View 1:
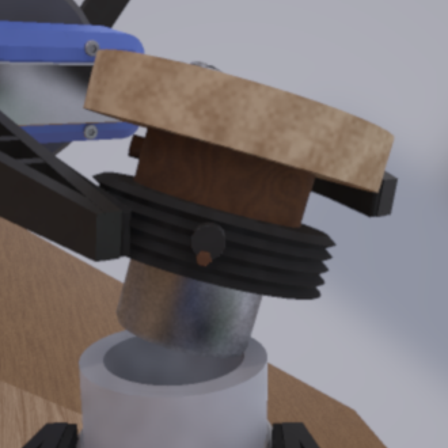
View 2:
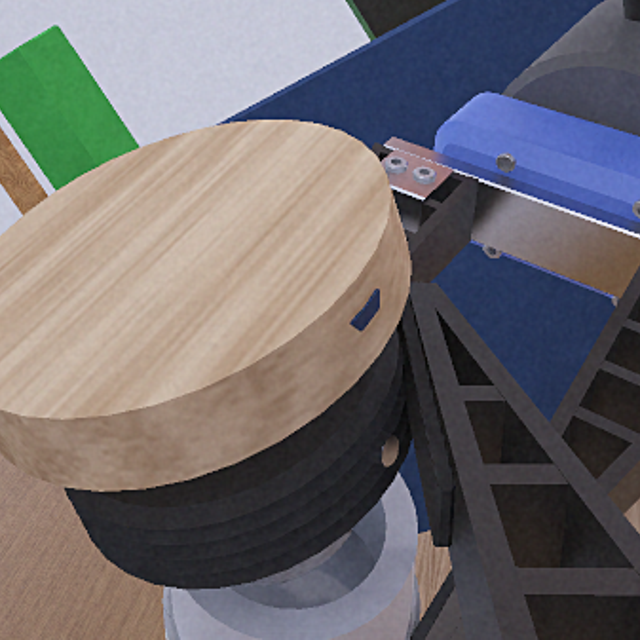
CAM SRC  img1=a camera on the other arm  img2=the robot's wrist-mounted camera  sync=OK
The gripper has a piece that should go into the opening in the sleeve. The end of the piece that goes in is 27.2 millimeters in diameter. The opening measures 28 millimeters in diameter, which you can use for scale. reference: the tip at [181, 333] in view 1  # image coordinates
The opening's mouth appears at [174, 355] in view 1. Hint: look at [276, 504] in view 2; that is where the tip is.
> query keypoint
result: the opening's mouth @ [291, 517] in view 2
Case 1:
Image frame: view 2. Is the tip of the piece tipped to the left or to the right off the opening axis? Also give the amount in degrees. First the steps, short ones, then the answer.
Tip at [276, 504]
30 mm back along its center line: [211, 348]
If it were straight, that would be at [275, 351]
The difference has a component of 65.4 px to the left
At about 7.57 px/mm, that's 65.4 / 7.57 = 8.6 mm
Its tail end leans asin(8.6 / 30) = 17° that way, so its tip points to the right
Answer: 17 degrees right
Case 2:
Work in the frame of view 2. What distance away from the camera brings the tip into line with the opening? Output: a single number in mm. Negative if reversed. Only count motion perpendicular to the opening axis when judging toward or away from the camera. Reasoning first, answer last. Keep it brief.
View 2: tip at [276, 504], opening at [291, 517]
View 1: tip at [181, 333], opening at [174, 355]
Let g be the gap along the axis, d the offset away from view 2's camera, and s the offset to the right in view 2
s ≈ -2.1 mm
In view 2 it looks 1.7 mm out along the axis: 0.6 g + 0.8 d + 0.01 s = 1.7
In view 1 it looks 4.3 mm out along the axis: 0.92 g - 0.33 d - 0.19 s = 4.3
Solving: g = 3.9 mm, d = -0.8 mm
Answer: 0.8
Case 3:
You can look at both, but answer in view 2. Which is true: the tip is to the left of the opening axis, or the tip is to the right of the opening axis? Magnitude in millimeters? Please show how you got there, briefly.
Tip at [276, 504], opening at [291, 517]
Gap along the axis ≈ 4.0 mm
Pushed straight in, it lands at [277, 522]
Its miss has a component of 14.3 px to the left
Scale that way ≈ 6.76 px/mm
Offset = 14.3 / 6.76 = 2.1 mm
Answer: 2.1 mm left
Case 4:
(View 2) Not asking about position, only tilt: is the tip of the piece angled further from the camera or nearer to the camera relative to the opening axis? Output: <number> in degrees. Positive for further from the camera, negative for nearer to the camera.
-4
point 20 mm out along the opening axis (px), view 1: [172, 258]
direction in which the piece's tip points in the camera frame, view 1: [-0.27, 0.95, 0.12]
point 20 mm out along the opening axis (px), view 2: [291, 422]
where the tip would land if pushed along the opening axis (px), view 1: [181, 351]
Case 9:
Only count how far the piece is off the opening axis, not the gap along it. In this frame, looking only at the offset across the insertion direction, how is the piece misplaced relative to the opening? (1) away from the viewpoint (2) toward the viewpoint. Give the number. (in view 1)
1
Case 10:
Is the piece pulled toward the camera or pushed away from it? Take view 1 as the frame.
pushed
